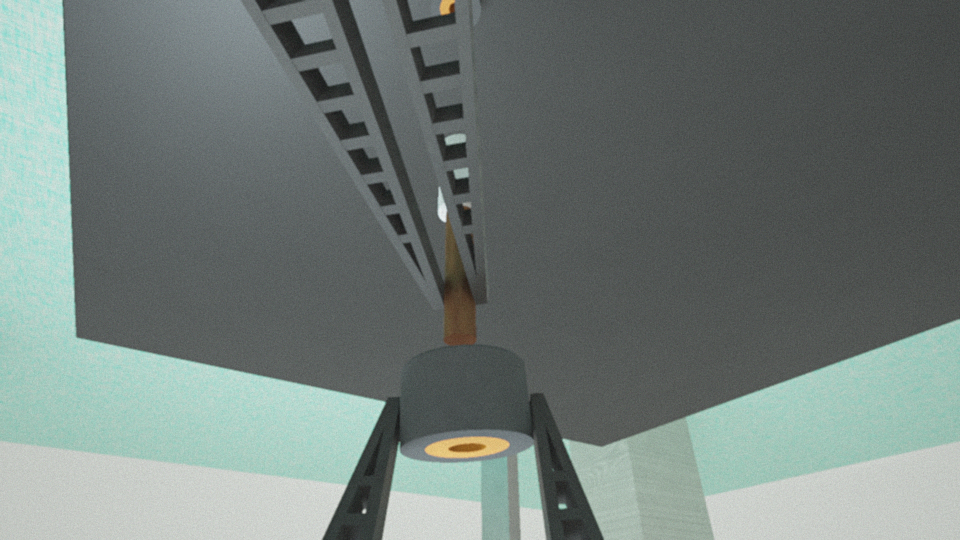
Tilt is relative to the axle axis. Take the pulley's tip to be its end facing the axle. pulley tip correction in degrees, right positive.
3

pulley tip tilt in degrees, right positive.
-3

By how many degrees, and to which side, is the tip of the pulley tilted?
3° to the left

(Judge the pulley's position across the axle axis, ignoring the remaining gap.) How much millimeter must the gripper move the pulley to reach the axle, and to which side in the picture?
0.9 mm to the left
